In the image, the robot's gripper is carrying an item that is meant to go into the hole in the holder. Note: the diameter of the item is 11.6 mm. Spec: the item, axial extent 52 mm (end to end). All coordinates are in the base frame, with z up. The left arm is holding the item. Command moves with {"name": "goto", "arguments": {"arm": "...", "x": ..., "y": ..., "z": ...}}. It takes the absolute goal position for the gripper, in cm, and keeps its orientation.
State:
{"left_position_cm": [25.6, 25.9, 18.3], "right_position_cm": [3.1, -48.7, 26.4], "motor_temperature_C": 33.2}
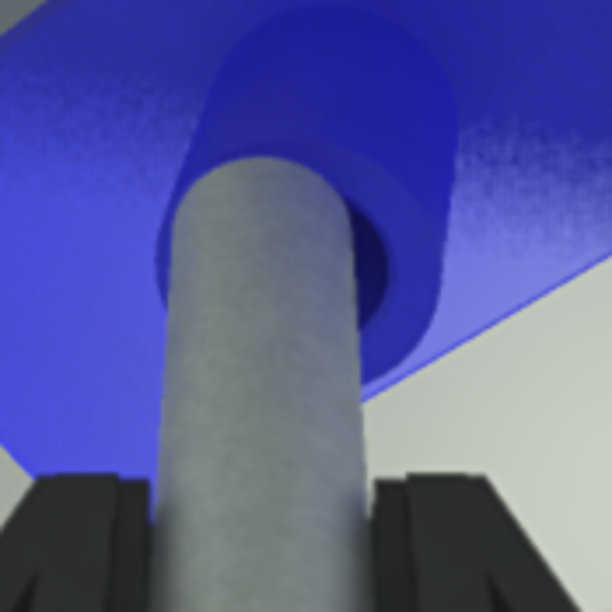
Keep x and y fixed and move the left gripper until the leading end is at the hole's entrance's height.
{"name": "goto", "arguments": {"arm": "left", "x": 25.6, "y": 25.9, "z": 18.1}}
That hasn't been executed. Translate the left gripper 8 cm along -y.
{"name": "goto", "arguments": {"arm": "left", "x": 25.6, "y": 17.9, "z": 18.3}}
